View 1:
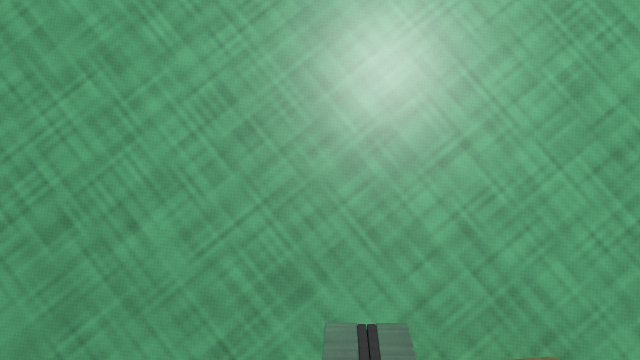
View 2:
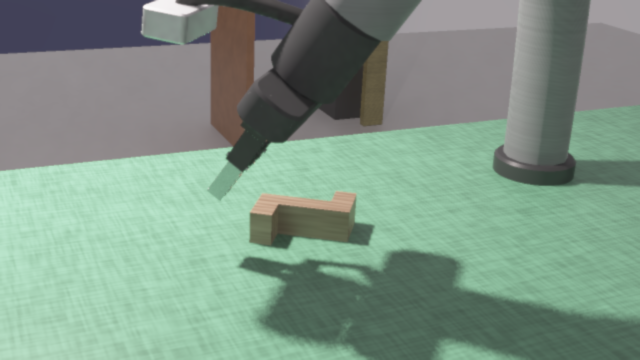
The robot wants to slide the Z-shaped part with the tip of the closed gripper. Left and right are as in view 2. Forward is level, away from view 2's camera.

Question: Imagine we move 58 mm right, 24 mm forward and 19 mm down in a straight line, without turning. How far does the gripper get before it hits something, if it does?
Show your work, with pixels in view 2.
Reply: Path of the gripper's tip: [217, 191] to [286, 204]
Height above the table: 57 mm to 38 mm
Nothing is in the way.
Answer: All the way
